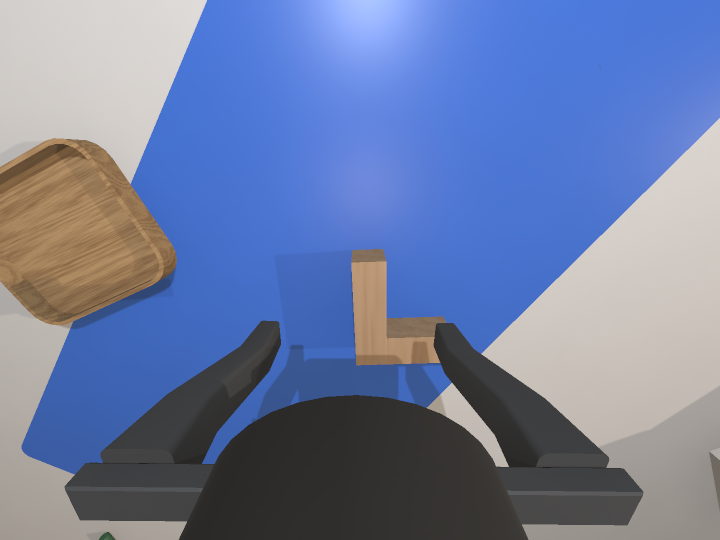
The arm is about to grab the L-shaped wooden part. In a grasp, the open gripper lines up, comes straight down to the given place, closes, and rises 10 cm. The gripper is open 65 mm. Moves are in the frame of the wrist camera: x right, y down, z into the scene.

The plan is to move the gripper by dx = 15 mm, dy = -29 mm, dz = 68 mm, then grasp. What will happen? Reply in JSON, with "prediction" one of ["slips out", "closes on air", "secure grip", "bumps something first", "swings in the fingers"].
{"prediction": "secure grip"}

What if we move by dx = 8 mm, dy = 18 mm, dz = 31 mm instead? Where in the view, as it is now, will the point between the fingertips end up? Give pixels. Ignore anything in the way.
[373, 355]

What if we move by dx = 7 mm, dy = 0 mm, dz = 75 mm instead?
[368, 310]

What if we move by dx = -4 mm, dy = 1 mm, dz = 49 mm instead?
[352, 318]

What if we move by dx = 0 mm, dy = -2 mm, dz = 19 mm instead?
[357, 321]
